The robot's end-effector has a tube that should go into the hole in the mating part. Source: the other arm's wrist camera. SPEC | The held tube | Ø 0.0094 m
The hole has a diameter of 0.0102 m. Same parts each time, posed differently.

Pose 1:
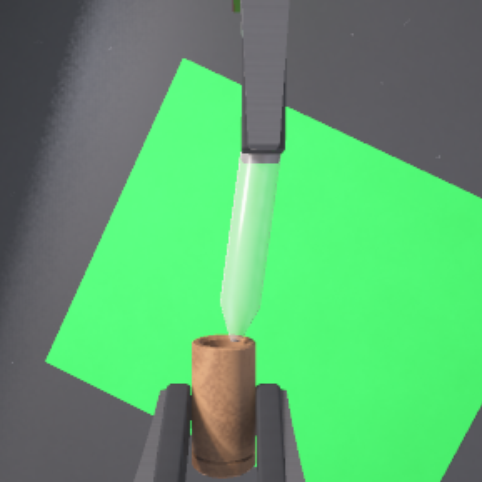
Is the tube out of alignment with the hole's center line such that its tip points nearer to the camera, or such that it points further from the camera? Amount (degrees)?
0.5° further
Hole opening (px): (223, 341)

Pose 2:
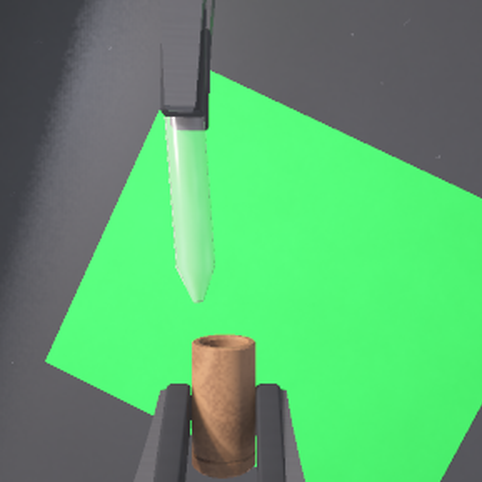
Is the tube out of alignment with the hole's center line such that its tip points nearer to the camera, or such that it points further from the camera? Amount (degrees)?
0.7° further
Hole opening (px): (223, 341)

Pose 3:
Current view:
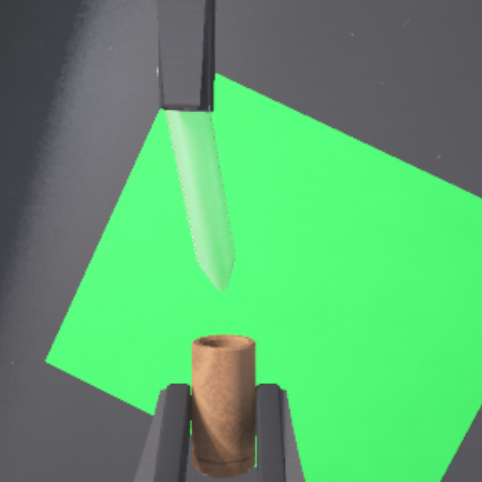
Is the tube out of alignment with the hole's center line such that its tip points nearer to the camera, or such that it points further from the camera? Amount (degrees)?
20.5° further
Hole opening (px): (223, 341)

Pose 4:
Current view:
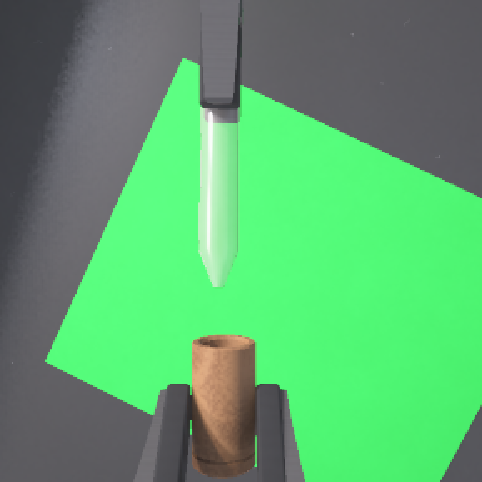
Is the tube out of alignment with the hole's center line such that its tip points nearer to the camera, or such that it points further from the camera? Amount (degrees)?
11.4° nearer
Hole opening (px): (223, 341)

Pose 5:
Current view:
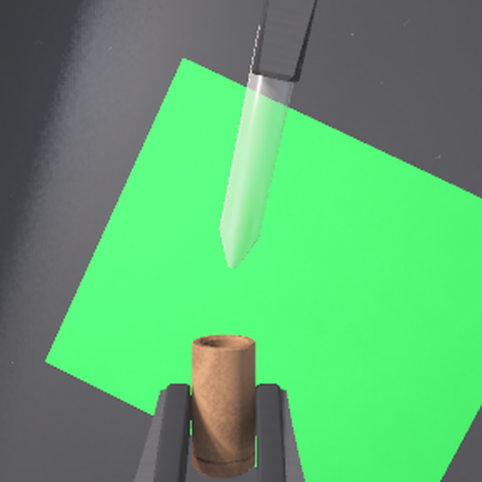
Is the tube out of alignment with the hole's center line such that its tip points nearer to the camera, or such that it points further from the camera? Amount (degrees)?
17.1° further
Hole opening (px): (223, 341)

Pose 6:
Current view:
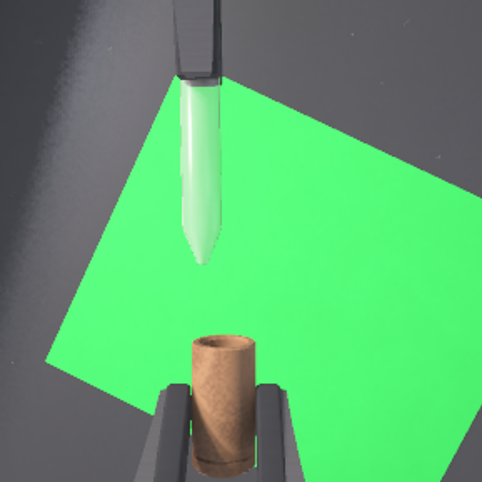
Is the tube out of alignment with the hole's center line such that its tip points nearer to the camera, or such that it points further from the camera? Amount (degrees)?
0.4° nearer
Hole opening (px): (223, 341)

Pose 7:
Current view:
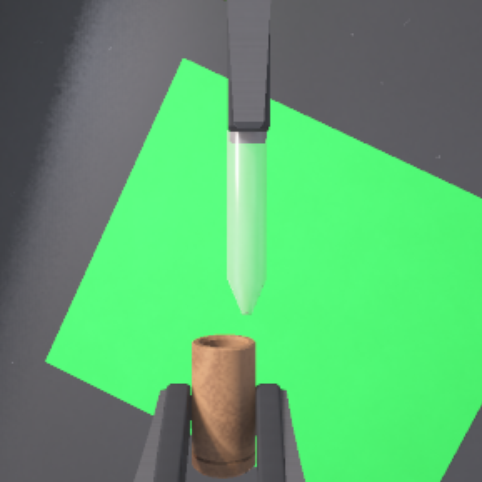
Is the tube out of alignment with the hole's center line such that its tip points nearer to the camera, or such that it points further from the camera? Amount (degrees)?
0.0°
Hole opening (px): (223, 341)
